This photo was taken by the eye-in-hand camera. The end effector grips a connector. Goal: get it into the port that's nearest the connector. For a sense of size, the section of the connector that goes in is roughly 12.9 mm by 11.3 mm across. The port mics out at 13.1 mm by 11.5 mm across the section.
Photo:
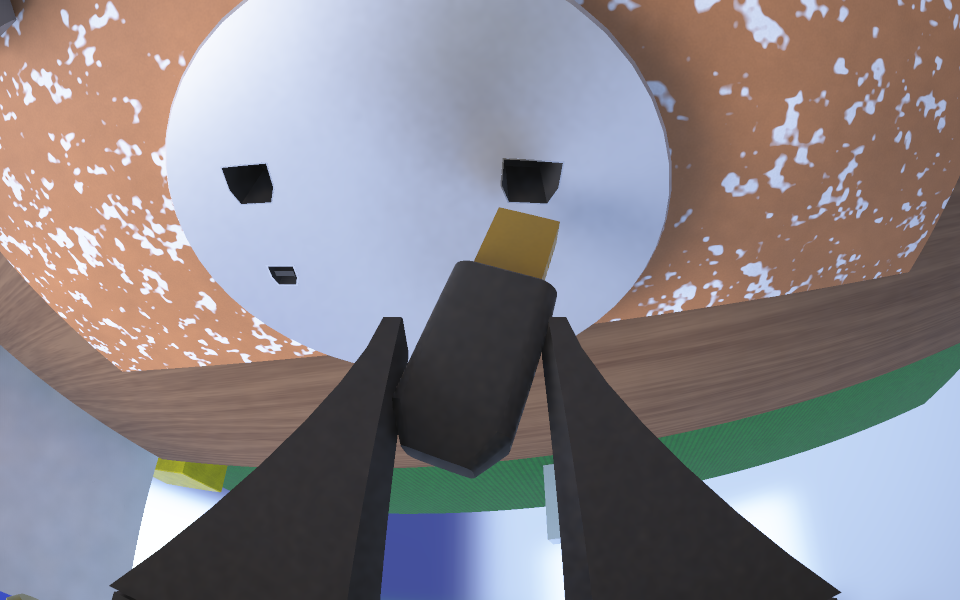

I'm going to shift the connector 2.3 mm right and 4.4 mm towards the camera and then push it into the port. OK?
No. Tilt the connector's rear end 20.1° right and 2.7° towards the camera, pivoting on its tip. Twist it 2.4° clockwise, as seen from its rear end. Then make that move, and guide it straight in.
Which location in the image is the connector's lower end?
(527,232)
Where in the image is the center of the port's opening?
(530,182)
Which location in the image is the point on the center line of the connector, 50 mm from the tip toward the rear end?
(439,459)
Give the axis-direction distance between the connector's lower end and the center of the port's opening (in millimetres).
12.2 mm
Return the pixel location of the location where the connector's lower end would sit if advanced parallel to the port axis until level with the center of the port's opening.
(523,199)
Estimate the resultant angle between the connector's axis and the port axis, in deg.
20.3°
